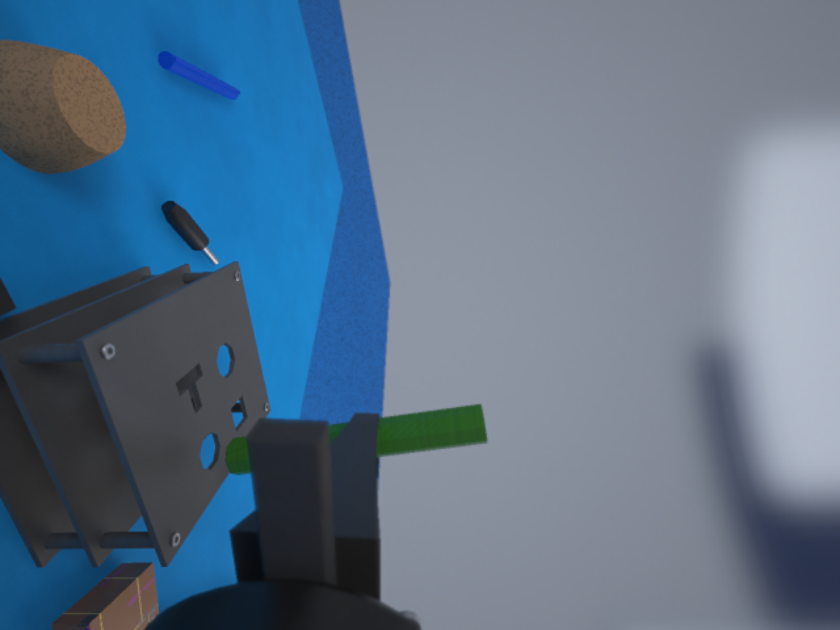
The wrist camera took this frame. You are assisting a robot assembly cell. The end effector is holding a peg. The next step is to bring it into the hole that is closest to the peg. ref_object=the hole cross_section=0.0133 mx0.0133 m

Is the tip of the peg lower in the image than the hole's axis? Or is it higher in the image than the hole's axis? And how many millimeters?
Lower, 2 mm

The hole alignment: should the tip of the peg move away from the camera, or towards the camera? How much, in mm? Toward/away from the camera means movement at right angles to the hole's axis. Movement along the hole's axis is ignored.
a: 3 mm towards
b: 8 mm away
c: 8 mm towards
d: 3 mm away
d

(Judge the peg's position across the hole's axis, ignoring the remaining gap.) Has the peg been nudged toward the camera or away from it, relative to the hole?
Toward it

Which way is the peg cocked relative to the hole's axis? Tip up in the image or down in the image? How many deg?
Down, 6 degrees

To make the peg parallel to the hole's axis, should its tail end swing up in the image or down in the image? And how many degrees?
Down, 6 degrees

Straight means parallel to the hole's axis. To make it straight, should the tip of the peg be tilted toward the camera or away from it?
The tip should be tilted 4° toward the camera.

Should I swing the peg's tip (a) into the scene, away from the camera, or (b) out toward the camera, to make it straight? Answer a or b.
b

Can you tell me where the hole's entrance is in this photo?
x=210, y=450

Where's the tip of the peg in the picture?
x=234, y=456

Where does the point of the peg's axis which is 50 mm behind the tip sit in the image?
x=365, y=439

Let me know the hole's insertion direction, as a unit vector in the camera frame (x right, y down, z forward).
[-1.00, 0.05, 0.07]

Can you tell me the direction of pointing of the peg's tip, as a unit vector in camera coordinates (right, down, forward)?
[-0.98, 0.16, 0.11]

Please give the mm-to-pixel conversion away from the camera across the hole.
1.4

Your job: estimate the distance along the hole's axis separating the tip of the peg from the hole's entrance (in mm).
11 mm

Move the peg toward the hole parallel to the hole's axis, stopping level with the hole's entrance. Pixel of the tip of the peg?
x=205, y=457

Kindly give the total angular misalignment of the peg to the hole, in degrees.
7 degrees
